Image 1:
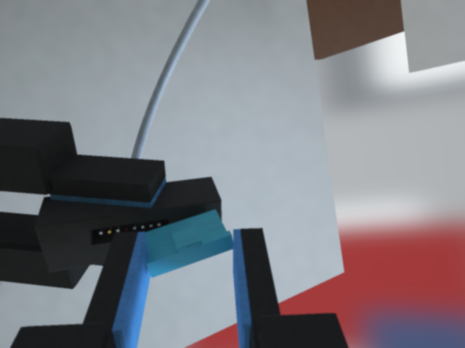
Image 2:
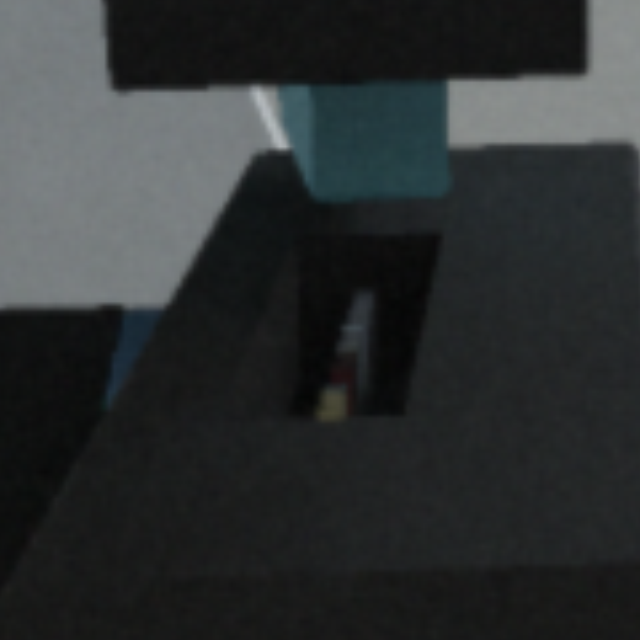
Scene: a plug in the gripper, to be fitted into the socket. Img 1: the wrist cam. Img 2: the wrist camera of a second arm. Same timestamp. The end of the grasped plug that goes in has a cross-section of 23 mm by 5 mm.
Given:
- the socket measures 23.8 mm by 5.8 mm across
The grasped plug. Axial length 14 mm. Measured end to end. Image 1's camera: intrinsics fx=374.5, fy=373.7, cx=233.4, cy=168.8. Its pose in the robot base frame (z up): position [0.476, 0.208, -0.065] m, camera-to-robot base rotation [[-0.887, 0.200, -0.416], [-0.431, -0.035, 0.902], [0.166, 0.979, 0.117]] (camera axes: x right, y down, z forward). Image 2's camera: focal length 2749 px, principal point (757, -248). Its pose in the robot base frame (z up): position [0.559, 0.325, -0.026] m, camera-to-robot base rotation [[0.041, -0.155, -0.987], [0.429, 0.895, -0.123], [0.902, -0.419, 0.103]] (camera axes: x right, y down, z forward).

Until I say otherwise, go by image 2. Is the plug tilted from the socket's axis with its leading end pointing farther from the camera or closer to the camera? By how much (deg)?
closer, 4 degrees
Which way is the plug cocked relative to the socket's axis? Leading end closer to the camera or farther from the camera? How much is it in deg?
closer, 4 degrees
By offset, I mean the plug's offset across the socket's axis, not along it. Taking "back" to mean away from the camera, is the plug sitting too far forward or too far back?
too far back
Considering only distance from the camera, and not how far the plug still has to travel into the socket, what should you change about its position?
Move it closer to the camera
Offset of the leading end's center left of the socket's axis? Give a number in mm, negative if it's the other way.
-1
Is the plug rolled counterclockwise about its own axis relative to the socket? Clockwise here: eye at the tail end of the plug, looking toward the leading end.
yes
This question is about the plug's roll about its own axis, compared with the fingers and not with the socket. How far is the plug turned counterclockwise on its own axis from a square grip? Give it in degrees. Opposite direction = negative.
9
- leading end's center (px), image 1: (181, 226)
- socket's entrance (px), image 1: (130, 231)
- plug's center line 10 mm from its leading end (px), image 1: (188, 246)
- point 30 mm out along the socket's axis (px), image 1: (133, 307)
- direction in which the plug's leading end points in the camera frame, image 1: [-0.32, -0.46, 0.83]
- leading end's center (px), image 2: (356, 158)
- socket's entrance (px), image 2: (343, 315)
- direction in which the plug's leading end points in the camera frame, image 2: [0.02, 1.00, 0.00]
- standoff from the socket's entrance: 2 mm
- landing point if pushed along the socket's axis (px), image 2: (357, 214)
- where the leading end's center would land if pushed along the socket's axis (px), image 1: (180, 222)
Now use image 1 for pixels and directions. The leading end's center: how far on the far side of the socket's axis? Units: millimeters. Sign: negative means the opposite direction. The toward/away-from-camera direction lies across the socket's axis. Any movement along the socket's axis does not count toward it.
-1
